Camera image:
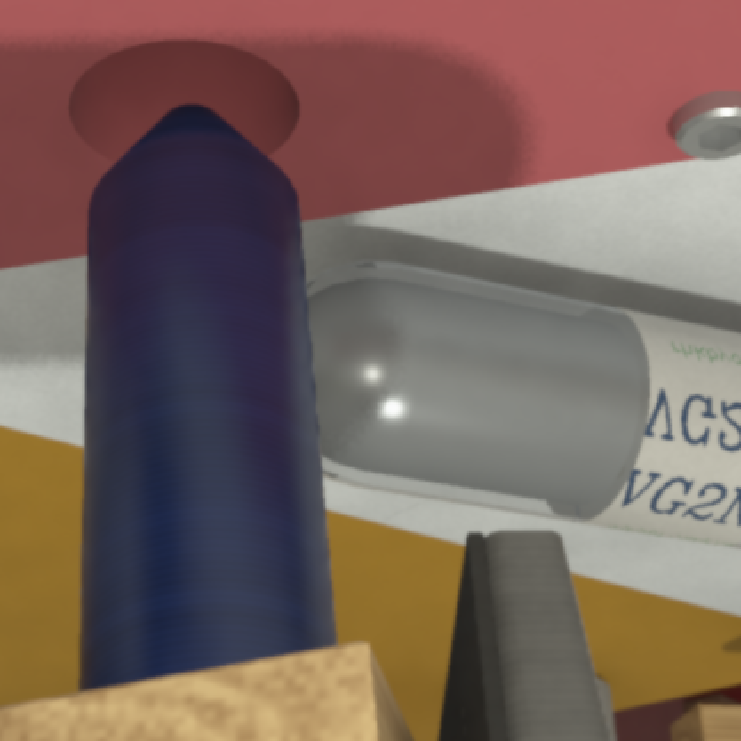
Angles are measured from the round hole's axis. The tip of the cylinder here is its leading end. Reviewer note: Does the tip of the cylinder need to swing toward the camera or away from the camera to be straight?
The tip needs to swing 11° toward the camera.
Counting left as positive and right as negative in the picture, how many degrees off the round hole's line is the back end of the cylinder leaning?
-2°
